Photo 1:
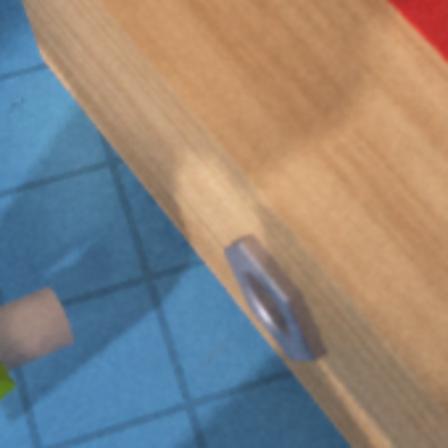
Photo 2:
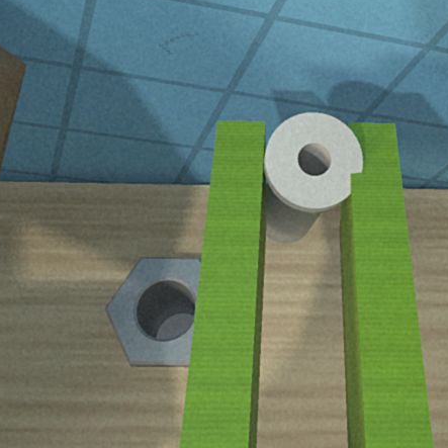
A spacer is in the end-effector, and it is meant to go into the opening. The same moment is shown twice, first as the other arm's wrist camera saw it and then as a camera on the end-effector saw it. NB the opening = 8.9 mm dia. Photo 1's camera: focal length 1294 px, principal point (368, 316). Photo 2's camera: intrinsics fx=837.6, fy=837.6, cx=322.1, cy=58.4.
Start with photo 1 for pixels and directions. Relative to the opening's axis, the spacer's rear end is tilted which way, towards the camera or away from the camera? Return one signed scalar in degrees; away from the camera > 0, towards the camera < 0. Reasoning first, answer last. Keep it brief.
If it were straight, the spacer would be seen about 85° from end-on
It's seen about 81° from end-on
Its rear end leans 85 - 81 = 4° towards the camera, so its tip points away from the camera
So: -4
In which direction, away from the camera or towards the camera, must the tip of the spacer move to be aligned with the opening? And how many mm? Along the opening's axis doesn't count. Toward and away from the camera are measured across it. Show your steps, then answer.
Photo 1: tip at (60, 315), opening at (266, 305)
Photo 2: tip at (285, 215), opening at (165, 308)
Let g be the gap along the axis, d the offset away from photo 1's camera, and s the offset downward in photo 1
s ≈ -12.1 mm
In photo 1 it looks 21.8 mm out along the axis: 0.98 g + 0.22 d + 0.01 s = 21.8
In photo 2 it looks 19.7 mm across the axis (right is positive): 0.86 d - 0.51 s = 19.7
Solving: g = 18.8 mm, d = 15.7 mm
So: 15.7 mm towards
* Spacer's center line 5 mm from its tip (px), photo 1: (21, 331)
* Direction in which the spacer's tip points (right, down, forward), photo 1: [0.85, -0.40, 0.36]
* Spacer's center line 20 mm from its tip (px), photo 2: (302, 182)
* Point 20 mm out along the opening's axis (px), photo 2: (146, 272)
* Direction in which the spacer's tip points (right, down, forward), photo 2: [-0.14, 0.37, 0.92]
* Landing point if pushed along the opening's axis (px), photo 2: (285, 255)
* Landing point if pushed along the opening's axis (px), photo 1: (189, 235)
